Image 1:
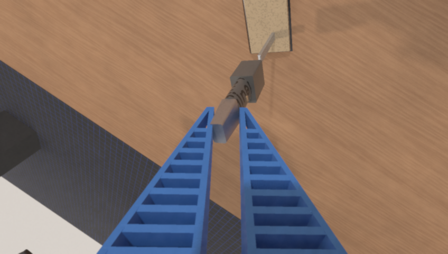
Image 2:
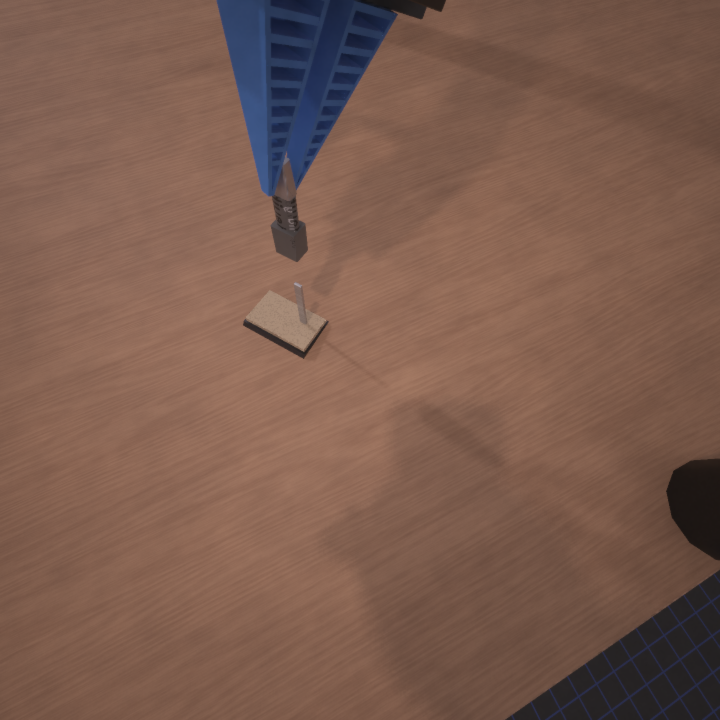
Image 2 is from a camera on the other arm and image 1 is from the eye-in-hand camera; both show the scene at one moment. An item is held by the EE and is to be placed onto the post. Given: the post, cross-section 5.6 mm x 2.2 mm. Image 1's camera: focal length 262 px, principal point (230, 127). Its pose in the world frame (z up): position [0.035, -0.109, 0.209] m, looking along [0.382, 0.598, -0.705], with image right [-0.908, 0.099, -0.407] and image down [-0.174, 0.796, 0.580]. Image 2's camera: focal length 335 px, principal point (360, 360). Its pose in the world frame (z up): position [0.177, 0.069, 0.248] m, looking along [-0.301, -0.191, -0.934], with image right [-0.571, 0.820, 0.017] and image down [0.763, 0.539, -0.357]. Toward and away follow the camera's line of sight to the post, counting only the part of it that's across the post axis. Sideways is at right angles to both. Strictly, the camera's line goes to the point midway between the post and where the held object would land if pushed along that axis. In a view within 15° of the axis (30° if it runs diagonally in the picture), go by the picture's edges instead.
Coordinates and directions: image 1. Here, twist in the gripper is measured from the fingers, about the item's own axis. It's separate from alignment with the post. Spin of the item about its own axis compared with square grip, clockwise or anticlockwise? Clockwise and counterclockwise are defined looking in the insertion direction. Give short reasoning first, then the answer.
Across its leading end, its midline runs from (242, 73) to (263, 72)
Square in the fingers, that would run from (242, 71) to (263, 74)
So it's rolled about 13° anticlockwise
Answer: anticlockwise

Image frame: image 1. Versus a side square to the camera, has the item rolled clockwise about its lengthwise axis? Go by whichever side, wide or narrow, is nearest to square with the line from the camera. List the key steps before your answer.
Across its leading end, its midline runs from (242, 73) to (263, 72)
Square to the camera, that would run from (243, 67) to (262, 78)
So it's rolled about 35° anticlockwise
Answer: no

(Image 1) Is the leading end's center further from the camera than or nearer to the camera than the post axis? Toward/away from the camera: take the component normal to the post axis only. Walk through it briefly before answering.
Image 1: leading end at (253, 73), post at (259, 59)
Image 2: leading end at (292, 251), post at (297, 284)
Let g be the gap along the axis, d the offset away from image 1's camera, and s the offset to the right in image 1
s ≈ 0.8 mm
In image 1 it looks 8.4 mm out along the axis: 0.44 g + 0.9 d = 8.4
In image 2 it looks 20.1 mm out along the axis: 0.63 g - 0.76 d + 0.18 s = 20.1
Solving: g = 27.0 mm, d = -3.9 mm
Answer: nearer
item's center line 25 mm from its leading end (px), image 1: (240, 94)
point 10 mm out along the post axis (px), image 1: (255, 65)
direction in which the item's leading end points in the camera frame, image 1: [0.32, -0.59, 0.75]
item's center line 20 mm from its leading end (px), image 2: (288, 225)
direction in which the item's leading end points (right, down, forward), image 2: [-0.07, 0.44, 0.90]
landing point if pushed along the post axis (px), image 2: (296, 279)
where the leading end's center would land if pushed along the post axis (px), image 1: (263, 55)
